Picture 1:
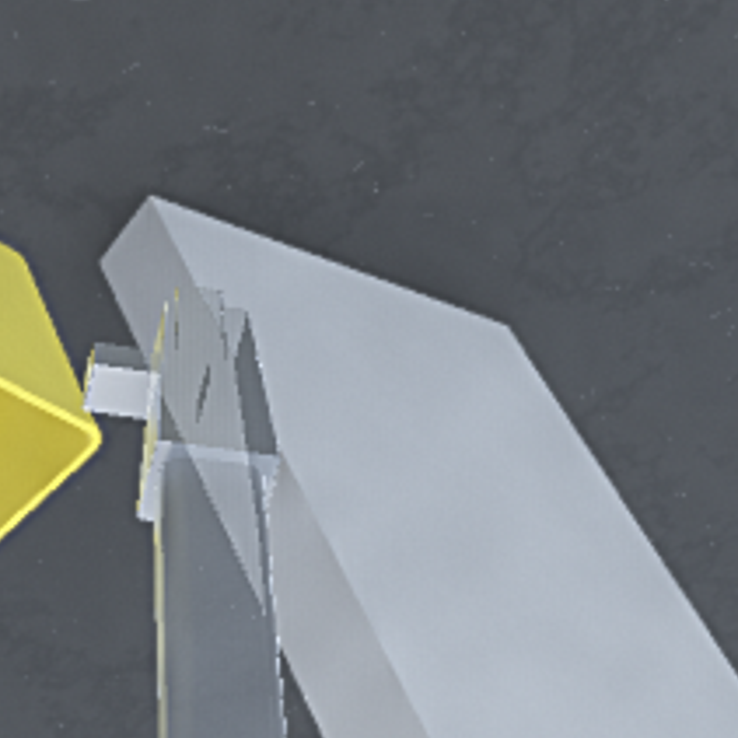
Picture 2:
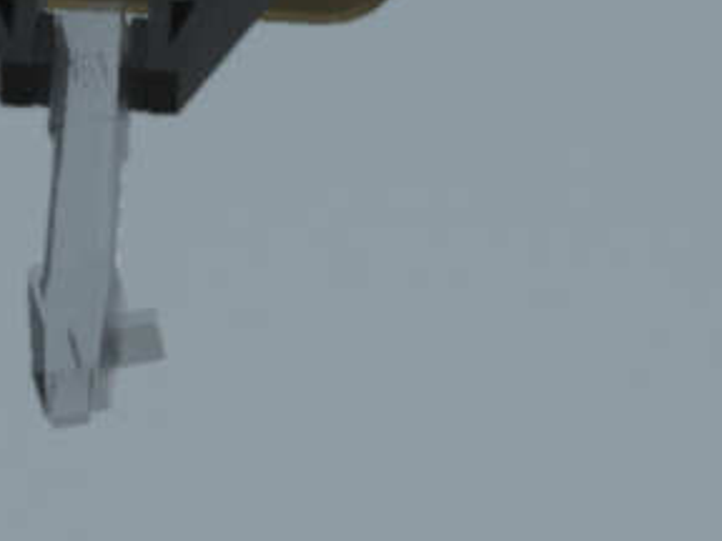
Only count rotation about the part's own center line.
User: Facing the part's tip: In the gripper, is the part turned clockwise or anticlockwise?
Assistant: anticlockwise
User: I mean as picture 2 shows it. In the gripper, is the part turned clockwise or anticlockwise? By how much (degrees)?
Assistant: anticlockwise, 14.4°
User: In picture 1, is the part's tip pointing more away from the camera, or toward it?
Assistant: away
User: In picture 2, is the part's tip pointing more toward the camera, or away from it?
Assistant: toward
